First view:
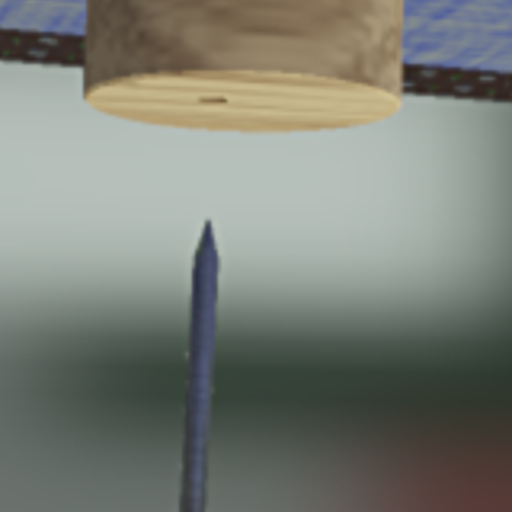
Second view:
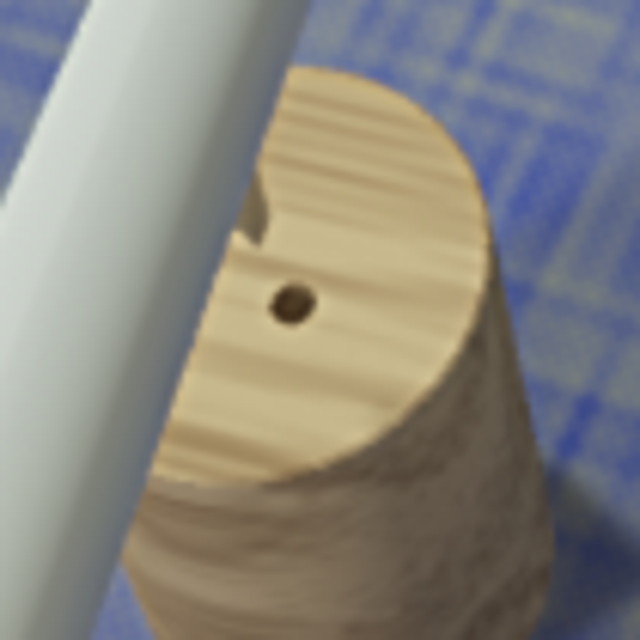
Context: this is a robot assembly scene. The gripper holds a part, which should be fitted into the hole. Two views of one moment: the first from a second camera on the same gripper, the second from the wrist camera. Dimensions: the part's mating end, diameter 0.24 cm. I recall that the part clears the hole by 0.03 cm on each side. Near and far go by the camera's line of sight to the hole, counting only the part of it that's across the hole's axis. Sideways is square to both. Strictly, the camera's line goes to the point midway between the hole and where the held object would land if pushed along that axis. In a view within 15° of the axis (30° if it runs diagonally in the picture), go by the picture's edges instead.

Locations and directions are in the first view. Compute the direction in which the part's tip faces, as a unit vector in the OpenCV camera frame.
[0.05, -0.99, 0.13]
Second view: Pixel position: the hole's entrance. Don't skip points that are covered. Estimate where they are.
(292, 304)
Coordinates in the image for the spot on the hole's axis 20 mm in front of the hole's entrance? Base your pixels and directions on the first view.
(206, 310)
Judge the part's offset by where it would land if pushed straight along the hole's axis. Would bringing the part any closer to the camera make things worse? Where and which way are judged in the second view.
Yes
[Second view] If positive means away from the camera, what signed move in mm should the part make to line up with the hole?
+1.8 mm
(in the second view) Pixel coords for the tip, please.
(258, 245)
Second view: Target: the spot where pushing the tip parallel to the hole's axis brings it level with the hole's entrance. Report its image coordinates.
(286, 333)
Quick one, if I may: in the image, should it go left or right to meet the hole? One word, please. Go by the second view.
right
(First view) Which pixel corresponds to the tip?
(208, 220)
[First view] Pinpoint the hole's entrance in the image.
(212, 100)
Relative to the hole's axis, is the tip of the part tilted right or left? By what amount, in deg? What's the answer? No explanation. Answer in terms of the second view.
left, 1°
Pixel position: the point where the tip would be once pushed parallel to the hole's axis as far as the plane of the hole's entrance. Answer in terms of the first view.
(211, 96)
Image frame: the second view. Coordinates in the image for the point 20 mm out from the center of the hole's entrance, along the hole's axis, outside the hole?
(245, 150)
